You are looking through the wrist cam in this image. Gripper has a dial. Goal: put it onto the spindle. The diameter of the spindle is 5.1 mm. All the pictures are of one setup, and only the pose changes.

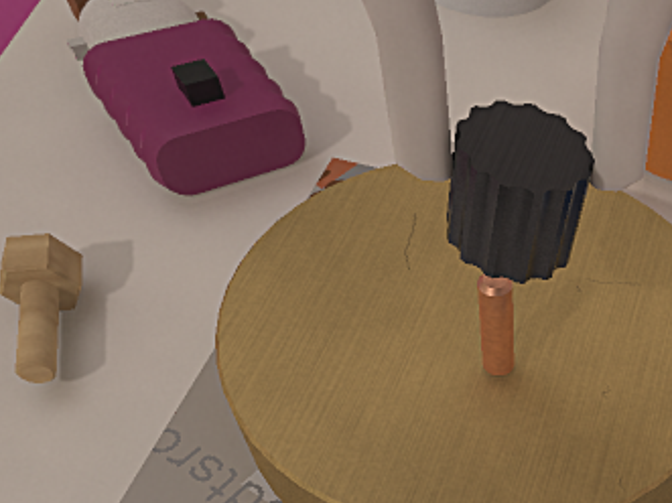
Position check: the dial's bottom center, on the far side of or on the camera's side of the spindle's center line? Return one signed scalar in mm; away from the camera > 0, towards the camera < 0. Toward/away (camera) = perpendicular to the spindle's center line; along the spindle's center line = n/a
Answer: -3.1
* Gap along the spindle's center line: 11.0 mm

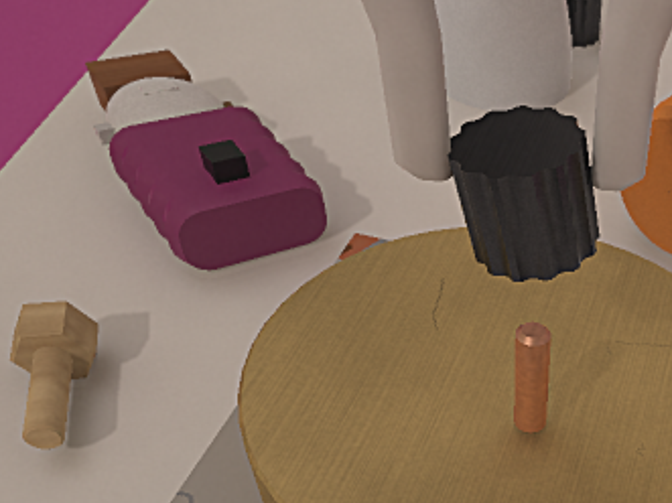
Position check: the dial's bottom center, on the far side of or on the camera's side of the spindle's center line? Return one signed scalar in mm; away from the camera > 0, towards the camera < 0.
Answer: 3.1
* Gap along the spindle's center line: 12.5 mm

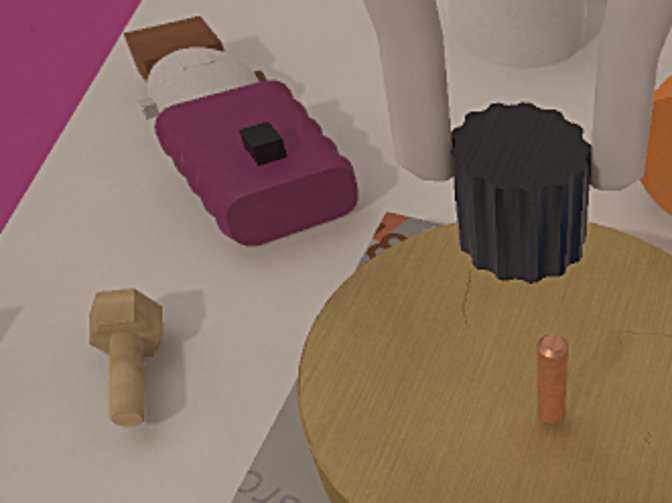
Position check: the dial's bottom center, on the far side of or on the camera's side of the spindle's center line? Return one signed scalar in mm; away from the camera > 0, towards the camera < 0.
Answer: -5.0
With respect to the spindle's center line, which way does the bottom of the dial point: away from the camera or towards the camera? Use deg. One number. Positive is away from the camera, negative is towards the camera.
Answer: 0
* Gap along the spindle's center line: 26.4 mm

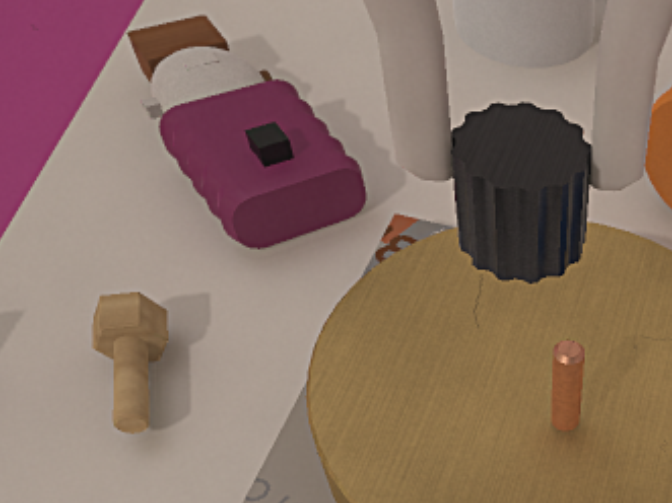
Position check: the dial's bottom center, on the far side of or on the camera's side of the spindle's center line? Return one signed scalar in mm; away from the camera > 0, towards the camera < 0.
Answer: -1.8
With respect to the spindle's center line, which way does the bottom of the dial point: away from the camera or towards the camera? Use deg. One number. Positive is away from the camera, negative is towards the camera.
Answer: 0
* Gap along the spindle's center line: 24.0 mm
